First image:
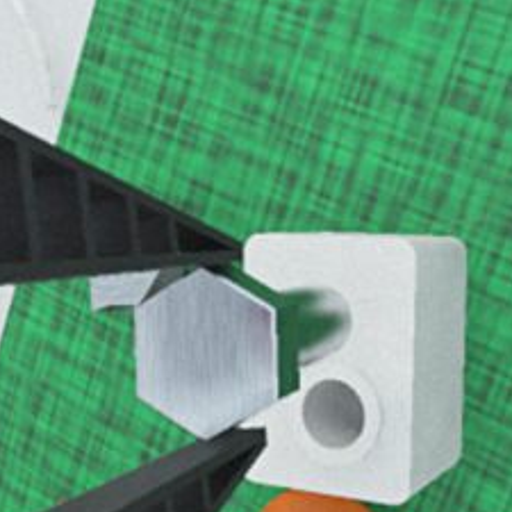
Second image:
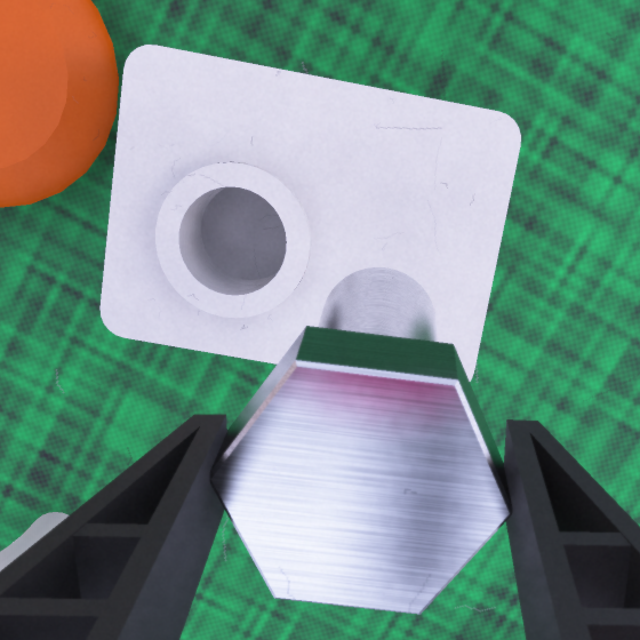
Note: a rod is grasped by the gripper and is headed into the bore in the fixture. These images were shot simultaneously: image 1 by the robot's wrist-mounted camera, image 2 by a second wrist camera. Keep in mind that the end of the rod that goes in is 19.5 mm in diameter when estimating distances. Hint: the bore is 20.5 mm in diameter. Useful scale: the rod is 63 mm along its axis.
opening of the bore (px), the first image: (332, 414)
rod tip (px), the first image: (316, 320)
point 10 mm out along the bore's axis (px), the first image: (316, 421)
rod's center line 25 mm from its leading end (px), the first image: (278, 331)
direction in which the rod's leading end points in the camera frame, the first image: [0.28, -0.03, 0.96]
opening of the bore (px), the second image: (232, 241)
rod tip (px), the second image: (378, 323)
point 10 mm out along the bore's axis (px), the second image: (223, 247)
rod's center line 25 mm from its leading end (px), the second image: (373, 375)
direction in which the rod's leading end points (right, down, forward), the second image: [0.00, -0.39, 0.92]
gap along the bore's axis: 23.4 mm
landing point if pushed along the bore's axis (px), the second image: (380, 301)
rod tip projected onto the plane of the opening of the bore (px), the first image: (355, 312)

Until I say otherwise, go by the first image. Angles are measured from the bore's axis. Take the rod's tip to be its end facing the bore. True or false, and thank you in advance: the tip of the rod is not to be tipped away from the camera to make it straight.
True

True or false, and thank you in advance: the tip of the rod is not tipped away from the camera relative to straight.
False

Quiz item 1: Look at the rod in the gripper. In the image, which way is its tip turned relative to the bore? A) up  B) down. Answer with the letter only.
A

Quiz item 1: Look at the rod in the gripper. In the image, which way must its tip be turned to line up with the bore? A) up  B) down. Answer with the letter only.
B

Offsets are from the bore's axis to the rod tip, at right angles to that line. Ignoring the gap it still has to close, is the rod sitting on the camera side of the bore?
Yes

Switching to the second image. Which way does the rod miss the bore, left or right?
right

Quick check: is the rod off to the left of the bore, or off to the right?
It's off to the right.
